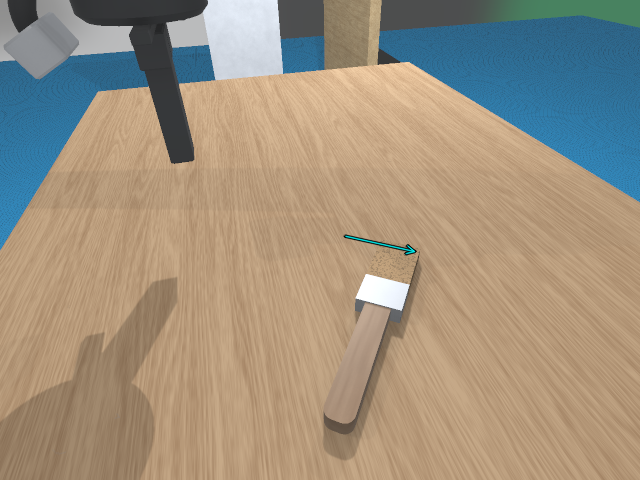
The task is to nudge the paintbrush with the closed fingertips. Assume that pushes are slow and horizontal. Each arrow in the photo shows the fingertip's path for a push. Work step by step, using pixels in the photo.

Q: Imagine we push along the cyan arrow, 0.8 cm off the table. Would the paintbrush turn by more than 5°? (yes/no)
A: Center of mass: (378, 309)
Path: (345, 236) to (414, 251)
Looking along the push, its line passes 6.8 cm left of the center of mass.
Pushing on the left turns it clockwise.
Answer: yes
